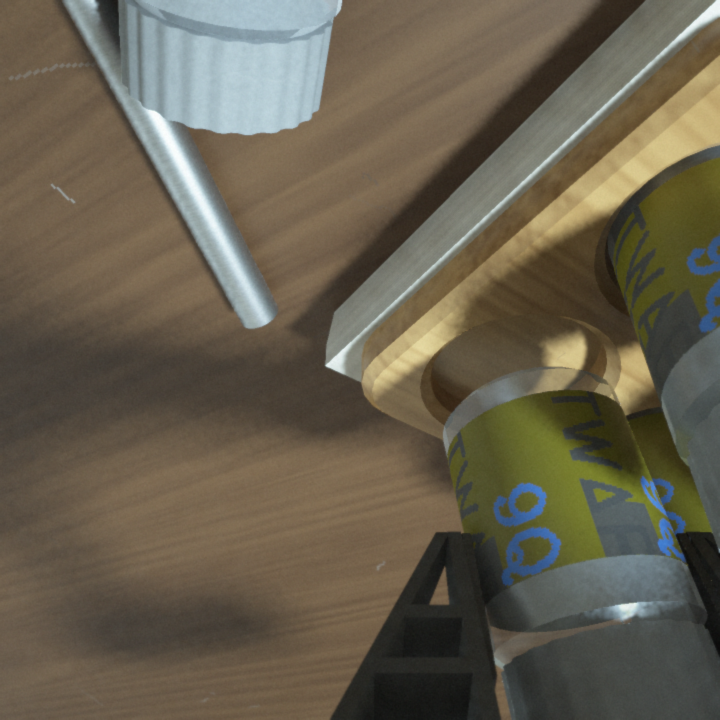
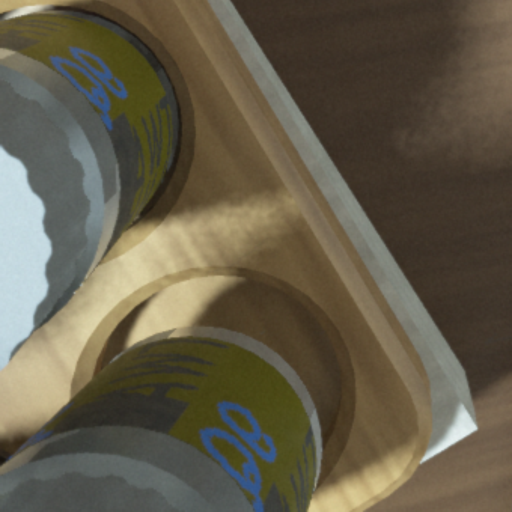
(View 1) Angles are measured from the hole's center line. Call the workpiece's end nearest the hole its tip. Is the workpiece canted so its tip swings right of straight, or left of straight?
Left
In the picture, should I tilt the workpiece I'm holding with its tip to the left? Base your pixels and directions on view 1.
No
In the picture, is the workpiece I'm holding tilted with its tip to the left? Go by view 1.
Yes
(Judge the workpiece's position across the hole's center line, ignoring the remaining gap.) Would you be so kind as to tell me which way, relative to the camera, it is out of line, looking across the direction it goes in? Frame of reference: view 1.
Toward the camera
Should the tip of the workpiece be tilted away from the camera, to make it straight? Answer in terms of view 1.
Yes
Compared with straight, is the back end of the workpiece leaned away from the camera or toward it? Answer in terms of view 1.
Away from the camera
